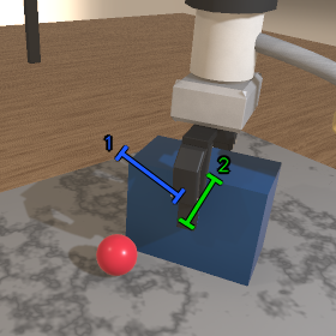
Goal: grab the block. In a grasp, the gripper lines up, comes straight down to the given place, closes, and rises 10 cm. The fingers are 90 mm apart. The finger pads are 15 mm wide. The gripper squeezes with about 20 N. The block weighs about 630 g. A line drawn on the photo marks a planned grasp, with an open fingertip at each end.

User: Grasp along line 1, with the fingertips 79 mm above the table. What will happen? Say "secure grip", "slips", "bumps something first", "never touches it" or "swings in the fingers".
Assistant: slips
